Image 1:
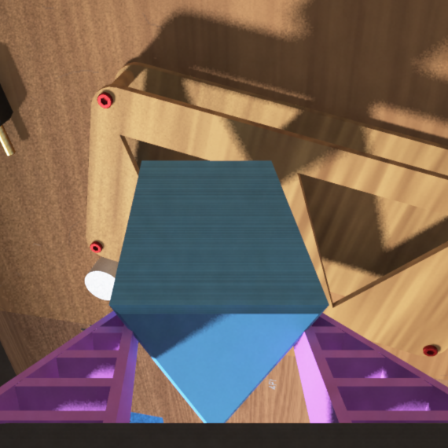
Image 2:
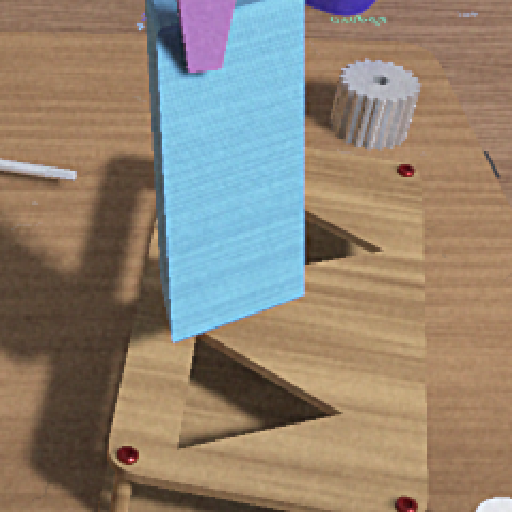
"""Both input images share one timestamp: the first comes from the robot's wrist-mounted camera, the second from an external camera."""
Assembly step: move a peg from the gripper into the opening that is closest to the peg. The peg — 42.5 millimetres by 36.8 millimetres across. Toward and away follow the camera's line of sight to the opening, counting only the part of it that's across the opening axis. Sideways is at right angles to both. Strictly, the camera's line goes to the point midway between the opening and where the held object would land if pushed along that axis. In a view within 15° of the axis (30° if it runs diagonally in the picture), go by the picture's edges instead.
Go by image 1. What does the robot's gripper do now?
Tilt the peg's tail end 10° to the left and 14° further from the camera, pivoting on its leading end. Turn it 11° clockwise, as seen from its tail end. Shift the peg 11.3 mm to the left and 14.2 mm further from the camera. Then push it straight in.

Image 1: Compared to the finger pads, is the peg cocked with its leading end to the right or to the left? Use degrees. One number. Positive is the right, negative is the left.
0

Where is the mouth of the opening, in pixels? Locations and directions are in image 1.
[175, 183]

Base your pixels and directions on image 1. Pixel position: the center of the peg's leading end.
[205, 193]

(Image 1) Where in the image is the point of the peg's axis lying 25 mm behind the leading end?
[208, 227]

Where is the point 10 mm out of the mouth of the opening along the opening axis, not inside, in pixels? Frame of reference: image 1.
[168, 197]

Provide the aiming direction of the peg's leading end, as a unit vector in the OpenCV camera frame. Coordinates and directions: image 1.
[0.00, -0.49, 0.87]

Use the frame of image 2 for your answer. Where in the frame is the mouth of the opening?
[239, 395]

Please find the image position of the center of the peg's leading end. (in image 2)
[211, 306]

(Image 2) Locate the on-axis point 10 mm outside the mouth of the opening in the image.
[245, 368]

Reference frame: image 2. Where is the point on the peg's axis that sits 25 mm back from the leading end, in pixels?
[208, 220]

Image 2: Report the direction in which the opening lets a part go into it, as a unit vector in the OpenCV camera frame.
[-0.05, 0.71, 0.70]

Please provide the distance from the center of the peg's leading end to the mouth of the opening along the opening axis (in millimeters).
17.2

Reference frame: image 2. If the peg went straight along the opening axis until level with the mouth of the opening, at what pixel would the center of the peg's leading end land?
[202, 354]

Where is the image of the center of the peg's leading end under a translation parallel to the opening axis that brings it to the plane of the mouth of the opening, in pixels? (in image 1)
[216, 168]

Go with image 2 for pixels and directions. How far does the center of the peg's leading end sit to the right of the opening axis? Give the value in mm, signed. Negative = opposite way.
-12.2

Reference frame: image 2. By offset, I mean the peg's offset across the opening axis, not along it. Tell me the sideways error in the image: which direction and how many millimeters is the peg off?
Left, 12.2 mm

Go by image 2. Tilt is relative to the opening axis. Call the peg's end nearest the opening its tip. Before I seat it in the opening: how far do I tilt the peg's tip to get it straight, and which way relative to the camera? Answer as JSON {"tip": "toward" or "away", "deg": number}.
{"tip": "away", "deg": 13}
